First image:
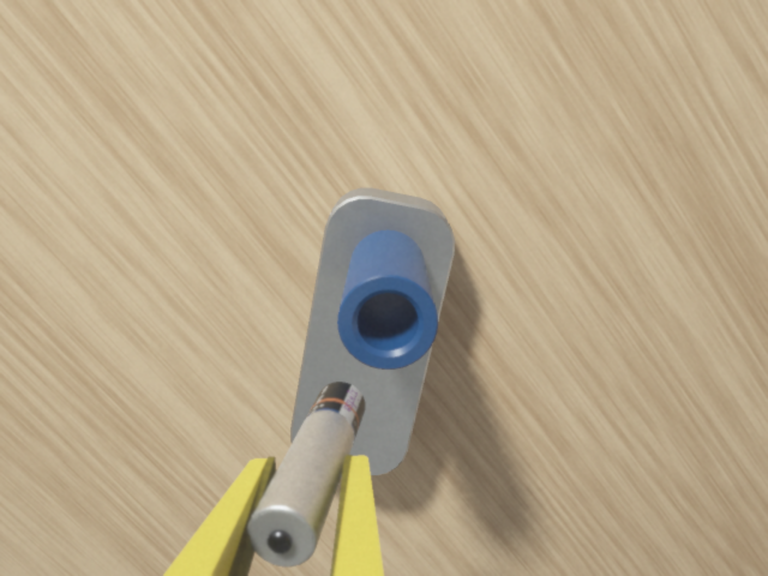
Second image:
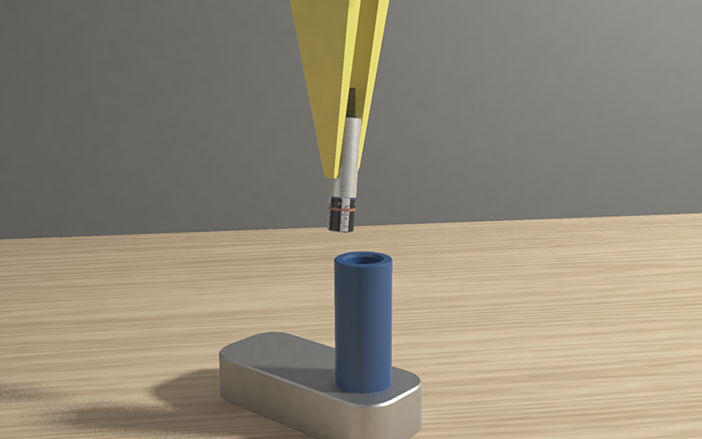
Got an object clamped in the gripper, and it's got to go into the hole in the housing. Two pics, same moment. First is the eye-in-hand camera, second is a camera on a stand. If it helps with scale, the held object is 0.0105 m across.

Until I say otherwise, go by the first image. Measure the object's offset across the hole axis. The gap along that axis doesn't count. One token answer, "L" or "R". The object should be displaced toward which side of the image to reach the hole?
R
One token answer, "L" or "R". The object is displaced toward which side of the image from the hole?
L
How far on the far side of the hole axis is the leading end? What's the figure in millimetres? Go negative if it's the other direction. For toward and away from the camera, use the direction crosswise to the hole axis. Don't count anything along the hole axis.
16.4
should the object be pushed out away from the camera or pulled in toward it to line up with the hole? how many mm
pulled in toward the camera, 16.4 mm
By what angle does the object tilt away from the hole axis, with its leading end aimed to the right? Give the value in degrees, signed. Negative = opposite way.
7.6
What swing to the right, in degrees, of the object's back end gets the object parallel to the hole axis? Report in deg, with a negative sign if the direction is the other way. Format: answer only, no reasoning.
7.6
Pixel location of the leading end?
(341, 403)
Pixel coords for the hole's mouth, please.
(387, 324)
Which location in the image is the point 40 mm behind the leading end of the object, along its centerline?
(288, 521)
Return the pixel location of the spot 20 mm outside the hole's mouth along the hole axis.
(388, 360)
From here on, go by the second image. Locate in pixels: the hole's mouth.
(363, 258)
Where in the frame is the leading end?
(340, 230)
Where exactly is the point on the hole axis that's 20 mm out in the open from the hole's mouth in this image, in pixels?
(363, 206)
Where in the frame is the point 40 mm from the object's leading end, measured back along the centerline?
(347, 128)
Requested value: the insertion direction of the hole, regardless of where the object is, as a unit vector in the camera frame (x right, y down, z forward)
[0.01, 0.98, 0.22]
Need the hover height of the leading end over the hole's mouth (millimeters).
6.8 mm
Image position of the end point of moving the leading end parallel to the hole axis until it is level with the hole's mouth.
(340, 247)
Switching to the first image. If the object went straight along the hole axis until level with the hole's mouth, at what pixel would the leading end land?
(343, 389)
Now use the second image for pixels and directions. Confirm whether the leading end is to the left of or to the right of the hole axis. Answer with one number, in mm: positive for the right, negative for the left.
-8.7
